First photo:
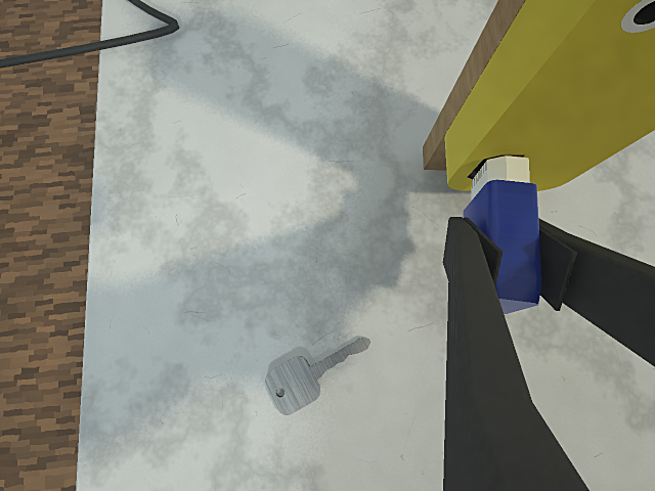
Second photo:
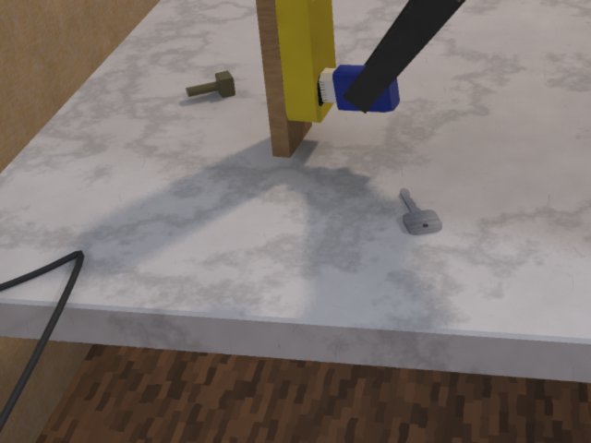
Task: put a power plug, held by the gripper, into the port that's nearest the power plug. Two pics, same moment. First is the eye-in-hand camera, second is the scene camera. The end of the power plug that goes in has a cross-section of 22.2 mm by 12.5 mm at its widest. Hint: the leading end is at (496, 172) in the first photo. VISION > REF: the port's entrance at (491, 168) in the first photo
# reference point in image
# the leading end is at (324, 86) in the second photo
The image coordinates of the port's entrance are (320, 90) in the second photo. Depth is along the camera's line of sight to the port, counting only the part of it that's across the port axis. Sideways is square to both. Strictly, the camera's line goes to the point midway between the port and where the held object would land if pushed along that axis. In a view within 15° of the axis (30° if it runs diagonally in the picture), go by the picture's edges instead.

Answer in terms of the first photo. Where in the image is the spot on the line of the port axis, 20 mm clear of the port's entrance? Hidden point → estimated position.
(496, 218)
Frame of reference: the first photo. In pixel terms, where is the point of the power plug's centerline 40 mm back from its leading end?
(497, 275)
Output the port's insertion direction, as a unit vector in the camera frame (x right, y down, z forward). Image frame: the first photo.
[0.02, -0.97, 0.23]
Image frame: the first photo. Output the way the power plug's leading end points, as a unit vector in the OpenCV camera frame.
[0.14, -0.94, 0.30]
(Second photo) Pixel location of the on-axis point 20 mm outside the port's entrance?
(348, 92)
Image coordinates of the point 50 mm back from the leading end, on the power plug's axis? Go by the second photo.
(393, 89)
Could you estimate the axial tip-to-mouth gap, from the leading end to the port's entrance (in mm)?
3 mm
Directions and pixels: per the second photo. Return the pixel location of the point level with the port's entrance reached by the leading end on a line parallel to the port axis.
(320, 86)
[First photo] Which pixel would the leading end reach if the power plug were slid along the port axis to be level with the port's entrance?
(495, 165)
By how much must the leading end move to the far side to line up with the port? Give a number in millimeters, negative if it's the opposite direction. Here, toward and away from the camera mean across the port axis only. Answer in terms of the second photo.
1
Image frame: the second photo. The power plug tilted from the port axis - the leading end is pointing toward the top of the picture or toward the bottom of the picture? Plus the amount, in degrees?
Down, 1°
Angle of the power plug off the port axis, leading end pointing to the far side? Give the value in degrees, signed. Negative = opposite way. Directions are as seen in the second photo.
8
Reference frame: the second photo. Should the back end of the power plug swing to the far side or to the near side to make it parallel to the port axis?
Far side
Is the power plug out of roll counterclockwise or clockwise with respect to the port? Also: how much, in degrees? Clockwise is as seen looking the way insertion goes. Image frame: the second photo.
Counterclockwise, 2°
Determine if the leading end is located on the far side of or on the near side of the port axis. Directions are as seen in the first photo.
Near side
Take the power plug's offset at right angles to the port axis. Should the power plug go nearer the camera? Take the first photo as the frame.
No
